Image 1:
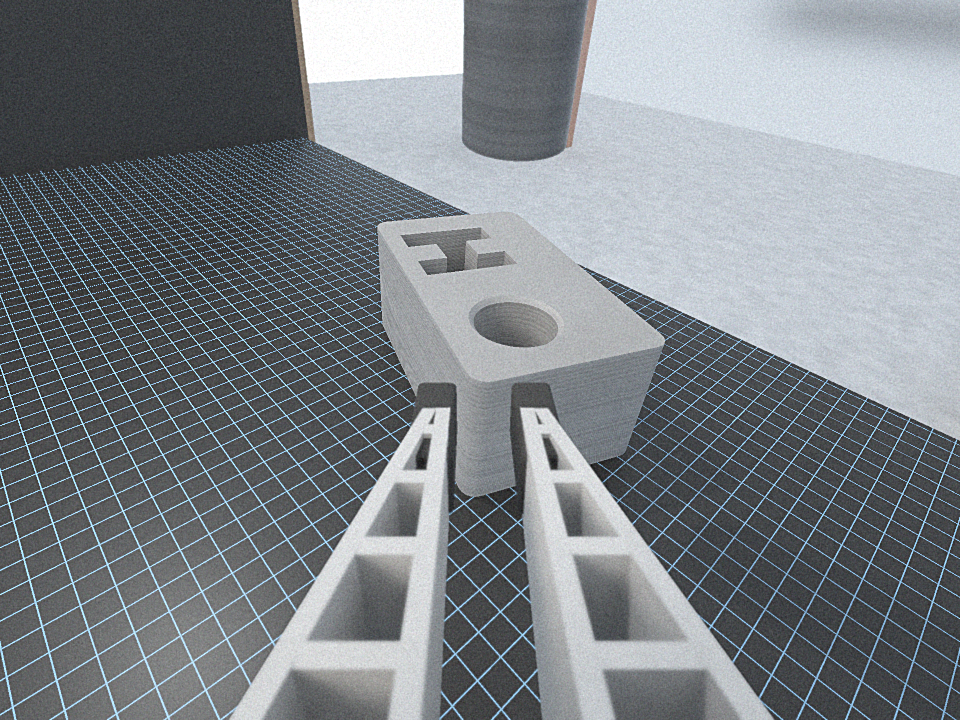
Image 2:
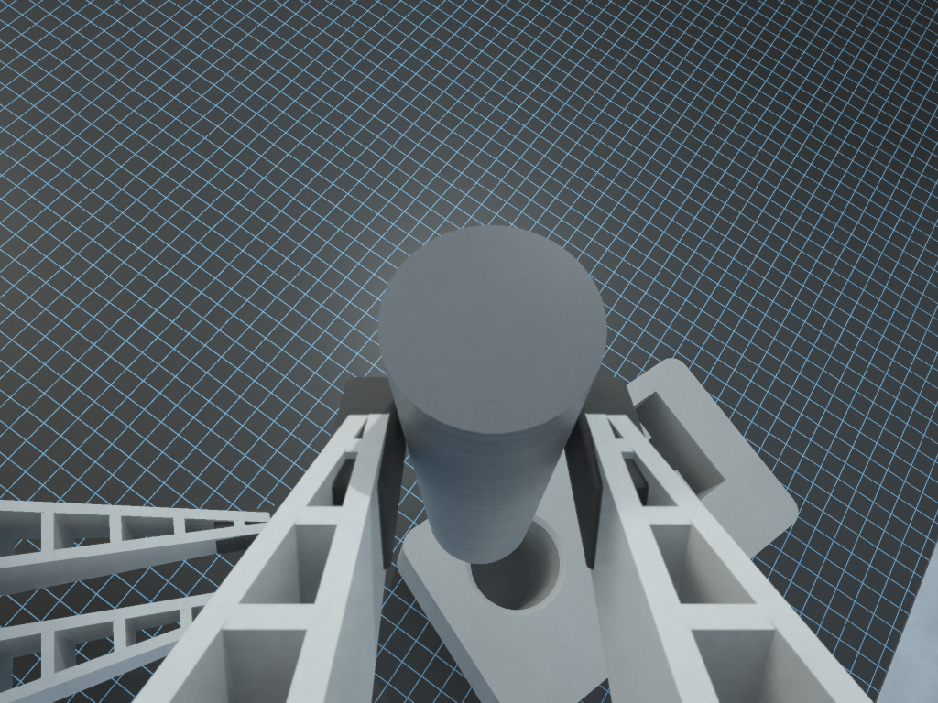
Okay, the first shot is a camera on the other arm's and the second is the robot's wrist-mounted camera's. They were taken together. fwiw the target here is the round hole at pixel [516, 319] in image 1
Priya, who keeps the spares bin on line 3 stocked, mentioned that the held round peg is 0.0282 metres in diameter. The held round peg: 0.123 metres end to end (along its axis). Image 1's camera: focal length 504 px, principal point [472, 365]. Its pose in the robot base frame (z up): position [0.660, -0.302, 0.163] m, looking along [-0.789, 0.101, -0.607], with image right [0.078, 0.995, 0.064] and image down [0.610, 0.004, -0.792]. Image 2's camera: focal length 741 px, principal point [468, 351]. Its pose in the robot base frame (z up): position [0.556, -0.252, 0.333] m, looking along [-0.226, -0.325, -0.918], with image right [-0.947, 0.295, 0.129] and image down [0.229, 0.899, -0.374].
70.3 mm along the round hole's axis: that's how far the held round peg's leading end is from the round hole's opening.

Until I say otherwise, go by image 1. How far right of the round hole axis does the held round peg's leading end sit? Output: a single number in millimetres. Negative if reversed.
-7.7

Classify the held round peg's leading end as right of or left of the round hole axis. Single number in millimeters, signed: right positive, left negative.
-7.7

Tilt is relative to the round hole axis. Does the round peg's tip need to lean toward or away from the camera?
It needs to lean toward the camera.

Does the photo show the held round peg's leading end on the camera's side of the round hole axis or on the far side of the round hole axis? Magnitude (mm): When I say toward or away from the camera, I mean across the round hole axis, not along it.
22.9 mm to the camera's side

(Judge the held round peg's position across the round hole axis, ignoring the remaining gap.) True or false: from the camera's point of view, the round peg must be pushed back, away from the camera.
True

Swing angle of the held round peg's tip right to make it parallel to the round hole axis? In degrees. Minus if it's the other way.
-1.4
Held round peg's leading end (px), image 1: [514, 139]
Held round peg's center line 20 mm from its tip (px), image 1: [521, 54]
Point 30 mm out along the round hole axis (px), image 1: [526, 247]
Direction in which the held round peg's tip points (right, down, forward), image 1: [-0.03, 0.71, 0.70]
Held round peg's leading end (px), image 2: [479, 511]
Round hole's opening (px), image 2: [516, 561]
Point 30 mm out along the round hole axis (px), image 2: [533, 550]
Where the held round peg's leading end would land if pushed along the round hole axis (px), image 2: [451, 545]
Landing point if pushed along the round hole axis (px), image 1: [491, 351]

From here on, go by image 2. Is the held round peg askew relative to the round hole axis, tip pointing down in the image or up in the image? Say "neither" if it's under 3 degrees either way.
neither
